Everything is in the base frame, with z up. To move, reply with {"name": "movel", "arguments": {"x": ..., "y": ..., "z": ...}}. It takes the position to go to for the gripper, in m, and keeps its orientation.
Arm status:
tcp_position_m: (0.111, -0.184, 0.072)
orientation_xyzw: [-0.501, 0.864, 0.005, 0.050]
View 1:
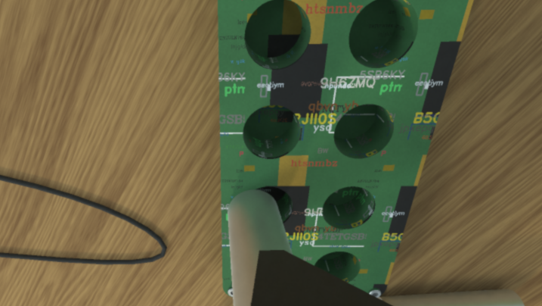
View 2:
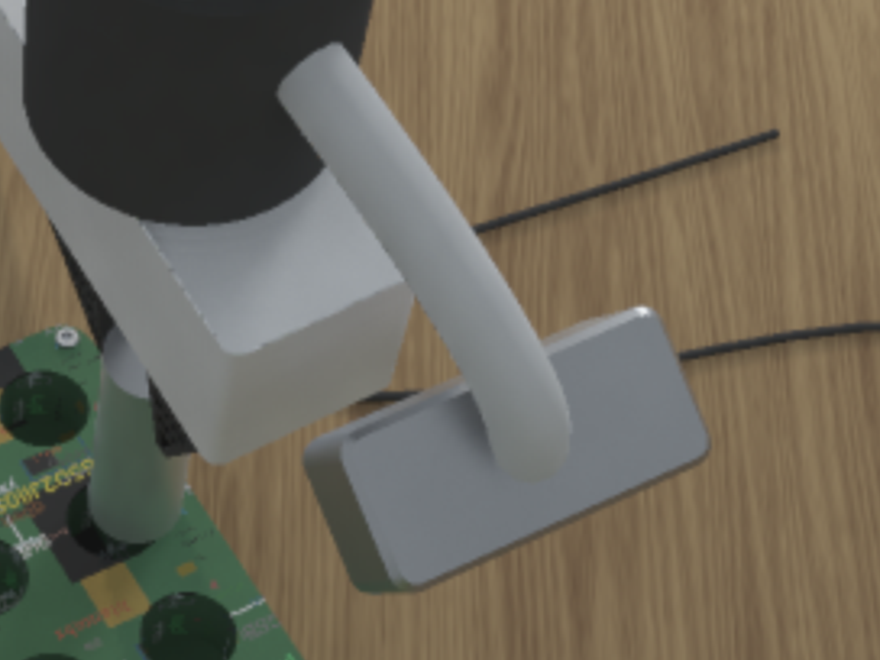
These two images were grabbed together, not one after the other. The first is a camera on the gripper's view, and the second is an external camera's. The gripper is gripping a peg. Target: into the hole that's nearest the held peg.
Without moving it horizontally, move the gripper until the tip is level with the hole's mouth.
{"name": "movel", "arguments": {"x": 0.111, "y": -0.184, "z": 0.071}}
